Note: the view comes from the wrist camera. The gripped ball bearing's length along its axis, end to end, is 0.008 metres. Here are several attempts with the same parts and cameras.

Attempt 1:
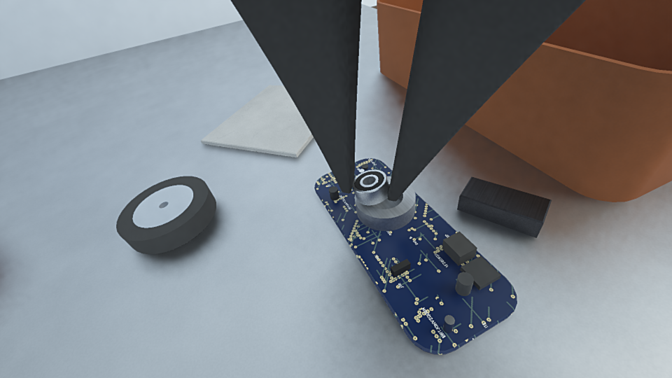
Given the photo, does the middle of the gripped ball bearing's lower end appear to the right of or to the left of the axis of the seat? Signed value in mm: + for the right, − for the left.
-5.7
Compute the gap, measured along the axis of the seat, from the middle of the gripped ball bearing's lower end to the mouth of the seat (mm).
1.6

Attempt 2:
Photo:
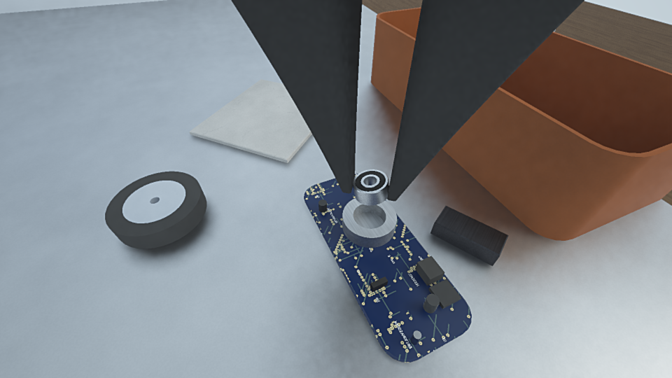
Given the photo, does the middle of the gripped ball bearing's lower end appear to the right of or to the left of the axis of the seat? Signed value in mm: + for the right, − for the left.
-0.3
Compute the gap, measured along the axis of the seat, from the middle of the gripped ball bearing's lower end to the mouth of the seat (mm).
20.2

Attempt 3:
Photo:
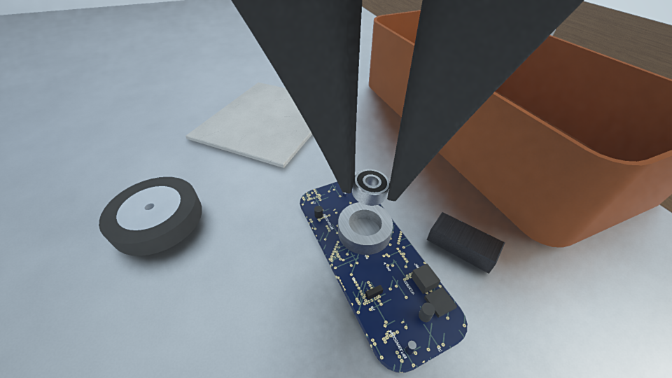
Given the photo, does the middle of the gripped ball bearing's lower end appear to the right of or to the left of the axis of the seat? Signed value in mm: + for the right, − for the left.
0.2
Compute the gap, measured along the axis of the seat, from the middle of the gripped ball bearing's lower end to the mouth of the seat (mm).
21.9

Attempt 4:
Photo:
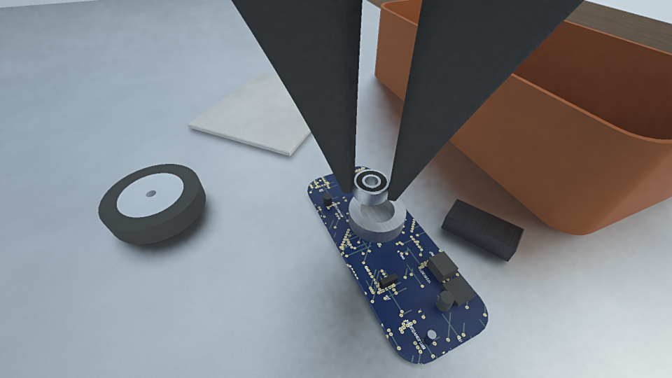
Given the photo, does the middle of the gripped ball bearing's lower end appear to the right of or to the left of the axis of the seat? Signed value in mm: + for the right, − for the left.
-4.8
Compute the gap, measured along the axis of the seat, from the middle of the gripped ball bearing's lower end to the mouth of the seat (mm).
11.3

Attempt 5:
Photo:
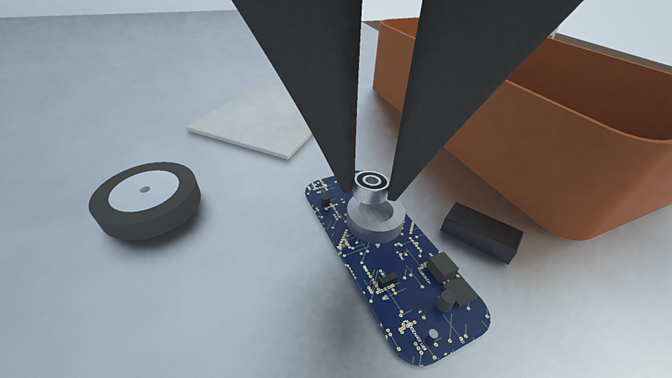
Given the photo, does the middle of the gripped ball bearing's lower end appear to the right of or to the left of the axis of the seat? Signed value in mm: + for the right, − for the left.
-4.5
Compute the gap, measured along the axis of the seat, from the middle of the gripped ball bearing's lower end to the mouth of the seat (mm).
9.7

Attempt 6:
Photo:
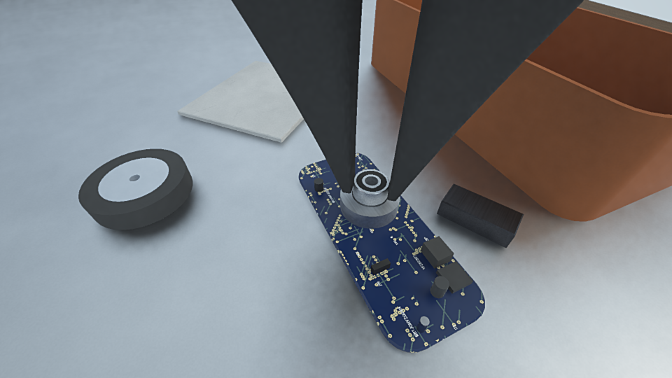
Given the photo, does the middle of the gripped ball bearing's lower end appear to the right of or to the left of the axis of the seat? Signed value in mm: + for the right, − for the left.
0.0
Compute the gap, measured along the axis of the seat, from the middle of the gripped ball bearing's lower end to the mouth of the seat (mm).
0.7

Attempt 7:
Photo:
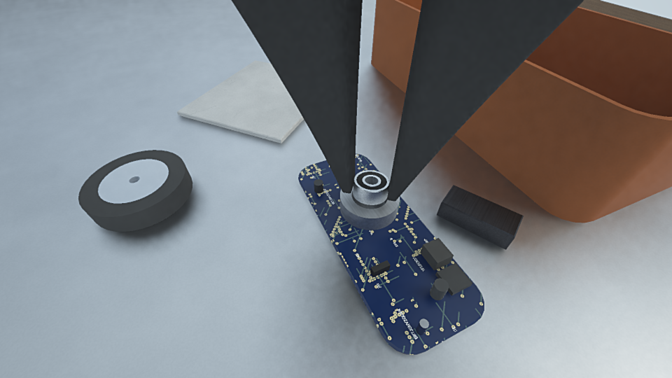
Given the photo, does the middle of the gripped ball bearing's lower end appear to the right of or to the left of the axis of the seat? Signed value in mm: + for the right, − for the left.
0.0
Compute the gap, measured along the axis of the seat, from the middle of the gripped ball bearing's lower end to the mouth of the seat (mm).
1.2

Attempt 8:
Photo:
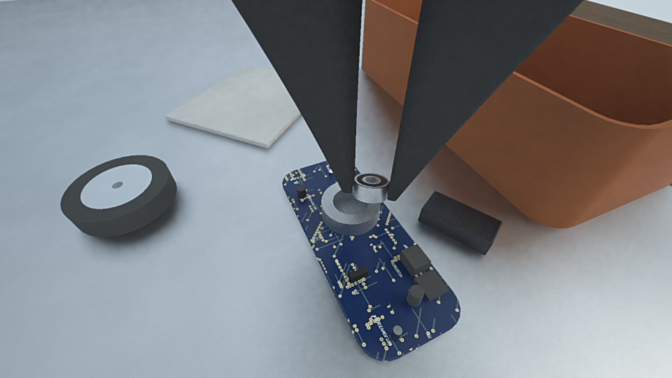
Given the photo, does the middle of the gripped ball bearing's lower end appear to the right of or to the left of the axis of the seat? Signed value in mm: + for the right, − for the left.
9.4
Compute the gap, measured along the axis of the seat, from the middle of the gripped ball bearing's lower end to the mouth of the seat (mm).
3.7
